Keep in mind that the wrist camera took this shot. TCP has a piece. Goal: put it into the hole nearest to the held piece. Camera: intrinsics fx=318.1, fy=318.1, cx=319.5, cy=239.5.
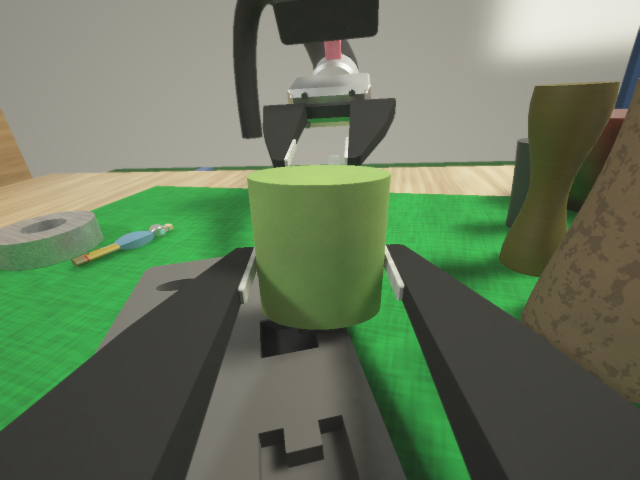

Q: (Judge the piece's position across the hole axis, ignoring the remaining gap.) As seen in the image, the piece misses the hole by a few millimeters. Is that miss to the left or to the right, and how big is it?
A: To the right, 13.0 mm
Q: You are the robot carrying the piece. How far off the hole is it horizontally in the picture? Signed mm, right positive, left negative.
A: +13.0 mm
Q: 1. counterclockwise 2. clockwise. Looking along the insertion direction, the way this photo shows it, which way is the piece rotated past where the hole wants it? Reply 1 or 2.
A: 2
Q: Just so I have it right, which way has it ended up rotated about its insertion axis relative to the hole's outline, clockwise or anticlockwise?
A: Clockwise
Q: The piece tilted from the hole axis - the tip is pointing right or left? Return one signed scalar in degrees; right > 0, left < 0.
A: -3
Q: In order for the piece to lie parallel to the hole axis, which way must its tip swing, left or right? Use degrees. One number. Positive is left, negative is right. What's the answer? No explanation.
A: -3
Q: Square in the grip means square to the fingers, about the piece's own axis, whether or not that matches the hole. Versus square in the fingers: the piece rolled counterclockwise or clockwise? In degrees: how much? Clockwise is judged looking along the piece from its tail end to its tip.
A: 0 degrees
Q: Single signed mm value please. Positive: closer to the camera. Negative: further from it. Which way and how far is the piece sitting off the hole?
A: -4.8
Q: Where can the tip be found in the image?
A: (321, 318)
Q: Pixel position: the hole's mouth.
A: (287, 333)
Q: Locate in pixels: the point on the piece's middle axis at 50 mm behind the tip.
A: (319, 190)
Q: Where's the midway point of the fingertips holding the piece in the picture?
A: (320, 250)
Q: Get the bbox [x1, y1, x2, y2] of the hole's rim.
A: [260, 312, 317, 357]
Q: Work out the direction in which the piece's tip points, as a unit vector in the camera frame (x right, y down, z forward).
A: [0.02, 0.91, 0.42]
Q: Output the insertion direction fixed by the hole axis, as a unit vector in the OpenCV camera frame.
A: [0.06, 0.90, 0.43]
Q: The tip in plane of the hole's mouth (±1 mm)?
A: yes
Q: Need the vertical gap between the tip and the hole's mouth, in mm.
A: 0.6 mm
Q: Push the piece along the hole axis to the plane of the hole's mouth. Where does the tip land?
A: (321, 320)
